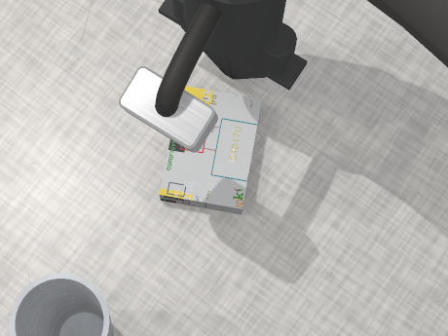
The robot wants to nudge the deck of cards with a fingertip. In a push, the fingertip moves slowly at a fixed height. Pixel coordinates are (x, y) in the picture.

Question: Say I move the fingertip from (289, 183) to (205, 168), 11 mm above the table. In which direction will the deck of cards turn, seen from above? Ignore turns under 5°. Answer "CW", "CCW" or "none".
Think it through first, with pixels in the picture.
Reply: In the picture, it goes mostly left.
The center of mass is at (211, 149).
The push's line passes below the center of mass.
Pushing left, below the center of mass, turns it clockwise.
Answer: CW
